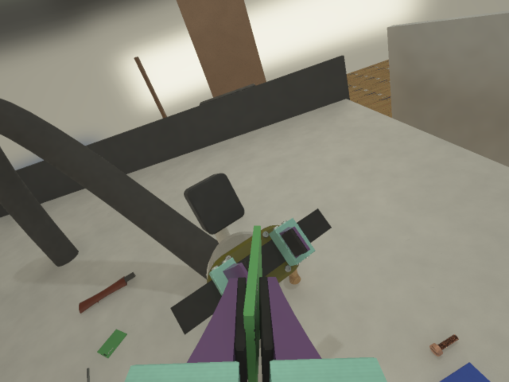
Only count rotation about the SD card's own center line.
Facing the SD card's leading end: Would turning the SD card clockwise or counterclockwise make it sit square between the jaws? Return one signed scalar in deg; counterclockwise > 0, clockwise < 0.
1
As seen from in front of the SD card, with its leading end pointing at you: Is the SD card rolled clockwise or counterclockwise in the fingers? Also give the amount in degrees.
clockwise, 1°
